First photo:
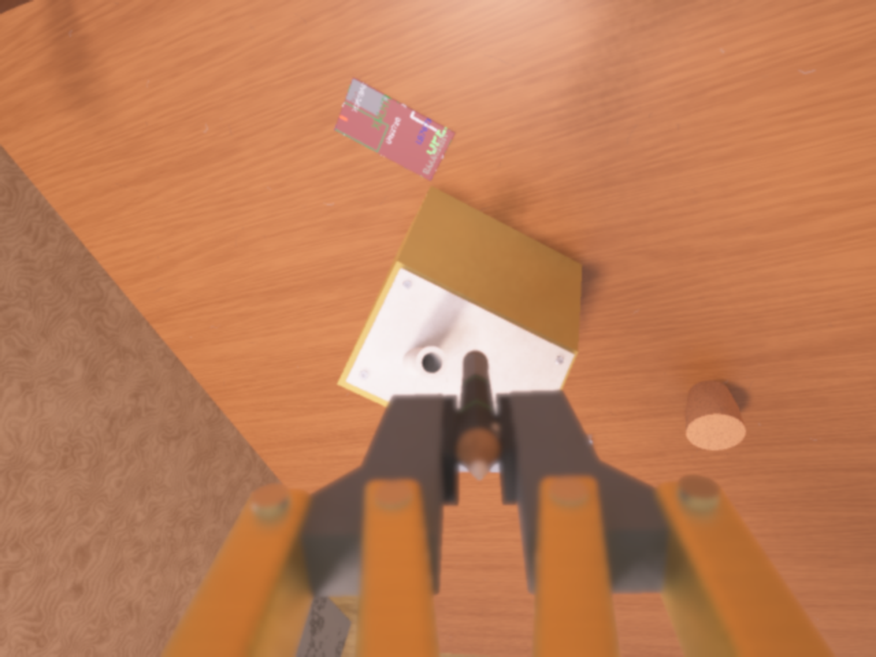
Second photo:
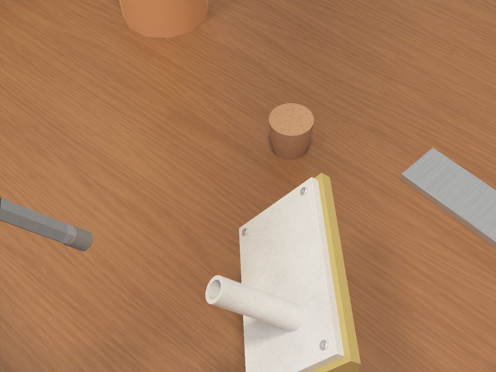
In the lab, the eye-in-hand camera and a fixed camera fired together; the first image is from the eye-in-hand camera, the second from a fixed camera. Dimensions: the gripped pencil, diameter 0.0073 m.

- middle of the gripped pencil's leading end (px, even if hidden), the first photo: (475, 362)
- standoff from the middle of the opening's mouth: 54.8 mm
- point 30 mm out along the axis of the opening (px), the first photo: (447, 363)
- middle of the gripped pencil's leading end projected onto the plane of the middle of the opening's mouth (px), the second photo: (211, 285)
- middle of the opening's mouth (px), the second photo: (214, 289)
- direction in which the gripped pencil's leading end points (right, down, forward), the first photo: [0.06, -0.11, 0.99]
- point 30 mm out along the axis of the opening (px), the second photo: (149, 266)

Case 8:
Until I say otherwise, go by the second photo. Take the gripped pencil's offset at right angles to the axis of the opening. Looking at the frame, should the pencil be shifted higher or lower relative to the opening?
Lower

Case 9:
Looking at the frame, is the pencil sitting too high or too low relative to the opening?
Too high
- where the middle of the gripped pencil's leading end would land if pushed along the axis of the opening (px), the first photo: (440, 360)
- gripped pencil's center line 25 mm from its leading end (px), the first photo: (475, 379)
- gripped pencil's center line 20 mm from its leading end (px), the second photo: (40, 224)
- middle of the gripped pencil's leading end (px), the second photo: (87, 242)
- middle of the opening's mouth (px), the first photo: (431, 362)

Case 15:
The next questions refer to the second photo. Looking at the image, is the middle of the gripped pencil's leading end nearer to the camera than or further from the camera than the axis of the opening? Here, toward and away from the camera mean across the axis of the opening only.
further

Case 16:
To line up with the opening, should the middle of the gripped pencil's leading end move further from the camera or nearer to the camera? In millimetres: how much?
3.1 mm nearer

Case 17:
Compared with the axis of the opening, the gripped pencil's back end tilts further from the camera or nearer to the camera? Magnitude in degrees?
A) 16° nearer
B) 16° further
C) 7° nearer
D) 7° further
A

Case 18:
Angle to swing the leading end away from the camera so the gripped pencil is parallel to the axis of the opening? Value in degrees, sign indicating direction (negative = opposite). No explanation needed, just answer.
-16
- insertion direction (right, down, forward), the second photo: [0.76, 0.37, 0.54]
